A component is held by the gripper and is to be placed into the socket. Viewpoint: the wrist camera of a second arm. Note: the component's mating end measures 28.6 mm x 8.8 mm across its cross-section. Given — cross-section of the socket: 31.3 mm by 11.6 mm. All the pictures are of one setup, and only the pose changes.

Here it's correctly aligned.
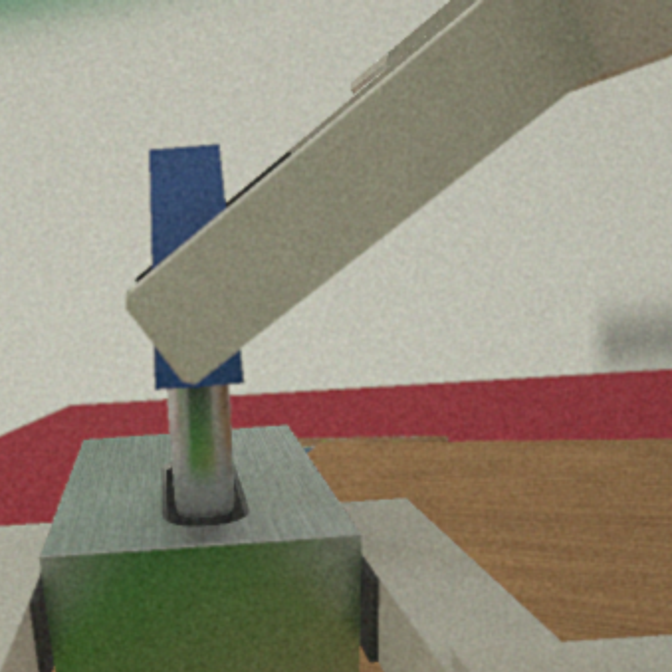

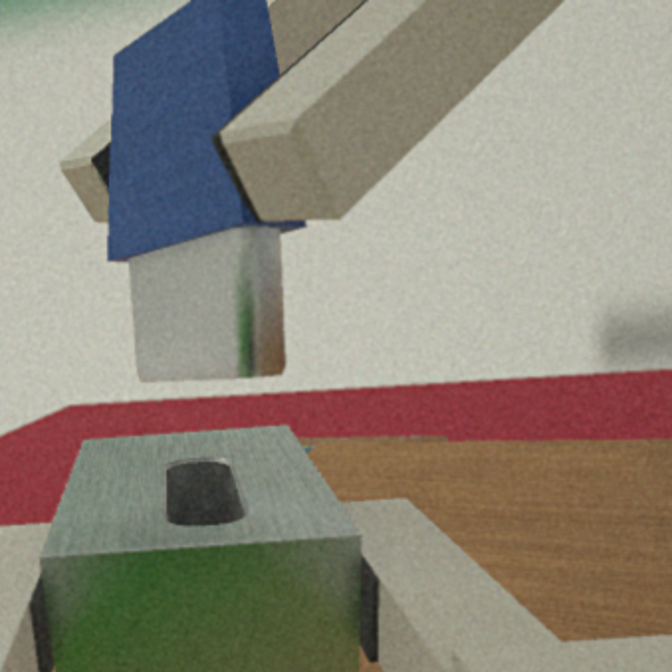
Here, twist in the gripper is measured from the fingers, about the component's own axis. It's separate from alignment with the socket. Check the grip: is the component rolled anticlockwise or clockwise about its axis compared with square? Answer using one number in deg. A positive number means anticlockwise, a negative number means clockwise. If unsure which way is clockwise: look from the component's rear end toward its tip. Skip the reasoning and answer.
6

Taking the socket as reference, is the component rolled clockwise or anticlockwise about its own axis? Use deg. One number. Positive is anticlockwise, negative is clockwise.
38

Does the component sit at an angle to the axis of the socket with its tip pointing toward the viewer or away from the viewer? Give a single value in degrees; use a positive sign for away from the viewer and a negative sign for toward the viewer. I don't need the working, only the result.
-9

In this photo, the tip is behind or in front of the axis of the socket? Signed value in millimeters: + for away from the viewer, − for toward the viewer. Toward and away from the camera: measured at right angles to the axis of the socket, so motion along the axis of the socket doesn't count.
-1.4

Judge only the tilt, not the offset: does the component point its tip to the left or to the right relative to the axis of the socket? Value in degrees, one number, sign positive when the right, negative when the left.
0

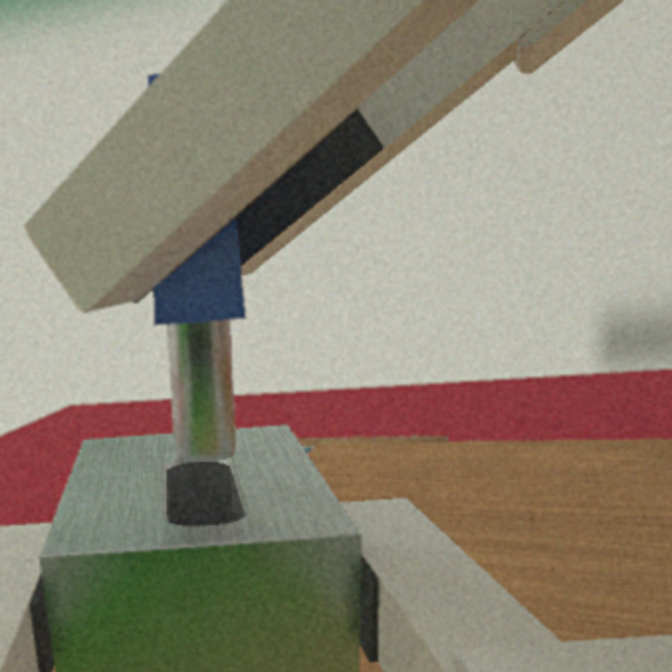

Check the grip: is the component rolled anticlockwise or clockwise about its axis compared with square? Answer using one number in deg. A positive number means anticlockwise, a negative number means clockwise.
26

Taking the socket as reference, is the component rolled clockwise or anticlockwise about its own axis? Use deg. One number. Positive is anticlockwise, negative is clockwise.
0

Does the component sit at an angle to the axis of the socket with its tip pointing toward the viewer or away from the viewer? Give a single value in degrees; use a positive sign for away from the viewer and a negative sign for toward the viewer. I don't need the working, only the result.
0

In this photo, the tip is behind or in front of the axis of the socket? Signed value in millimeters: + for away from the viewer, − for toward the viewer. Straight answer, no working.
0.2

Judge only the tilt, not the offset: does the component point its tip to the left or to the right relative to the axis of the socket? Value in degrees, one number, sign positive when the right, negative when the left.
0

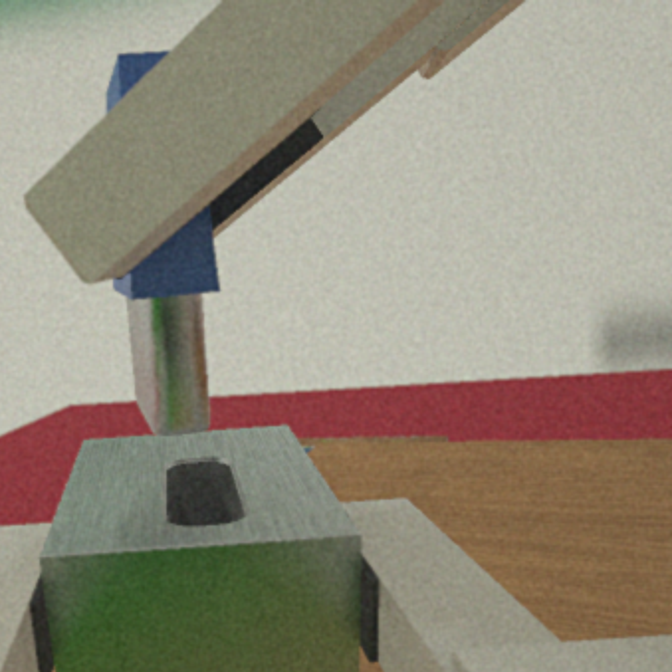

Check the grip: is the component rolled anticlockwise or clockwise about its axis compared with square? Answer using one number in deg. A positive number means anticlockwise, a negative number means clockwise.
21

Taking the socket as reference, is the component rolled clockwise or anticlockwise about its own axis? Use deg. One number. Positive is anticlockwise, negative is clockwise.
8

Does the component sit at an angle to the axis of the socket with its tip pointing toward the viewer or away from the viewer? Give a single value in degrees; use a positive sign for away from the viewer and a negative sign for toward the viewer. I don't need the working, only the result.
-1

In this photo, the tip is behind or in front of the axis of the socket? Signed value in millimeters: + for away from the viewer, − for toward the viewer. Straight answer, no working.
3.5

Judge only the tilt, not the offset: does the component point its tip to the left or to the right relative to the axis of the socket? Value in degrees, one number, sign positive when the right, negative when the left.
0

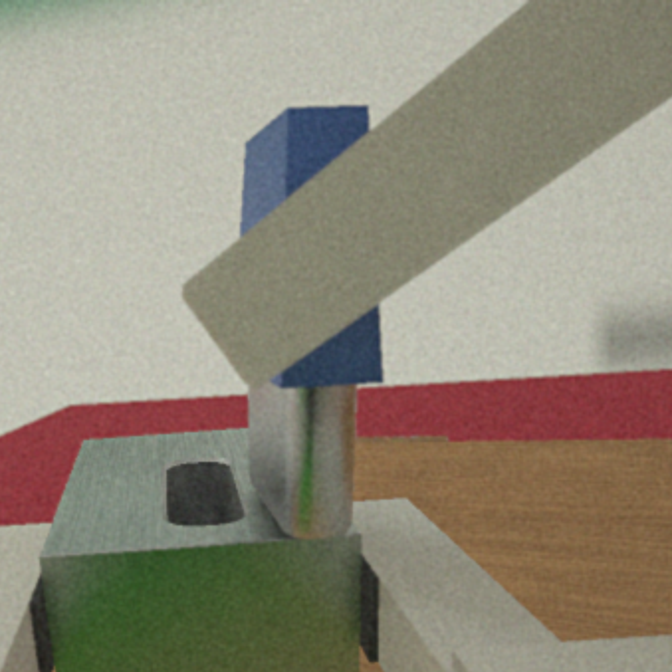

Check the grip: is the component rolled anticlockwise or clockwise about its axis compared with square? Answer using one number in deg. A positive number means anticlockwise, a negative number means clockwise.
20

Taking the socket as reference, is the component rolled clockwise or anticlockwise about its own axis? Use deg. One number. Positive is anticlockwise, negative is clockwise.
5

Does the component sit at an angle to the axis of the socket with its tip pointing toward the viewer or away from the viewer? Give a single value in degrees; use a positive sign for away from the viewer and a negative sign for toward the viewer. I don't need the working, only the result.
-2

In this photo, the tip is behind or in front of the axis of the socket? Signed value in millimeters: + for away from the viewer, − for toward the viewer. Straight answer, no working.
-12.3

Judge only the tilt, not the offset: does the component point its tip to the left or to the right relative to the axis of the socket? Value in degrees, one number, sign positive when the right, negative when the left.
-2
